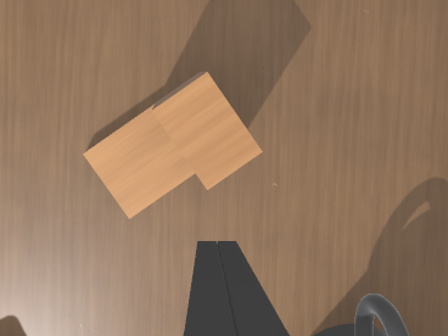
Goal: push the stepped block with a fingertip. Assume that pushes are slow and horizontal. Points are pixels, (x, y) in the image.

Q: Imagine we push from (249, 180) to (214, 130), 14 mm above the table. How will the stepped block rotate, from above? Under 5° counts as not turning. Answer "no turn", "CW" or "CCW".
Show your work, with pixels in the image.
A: In the image, it goes mostly up.
The center of mass is at (189, 132).
The push's line passes right of the center of mass.
Pushing up, right of the center of mass, turns it counterclockwise.
Answer: CCW
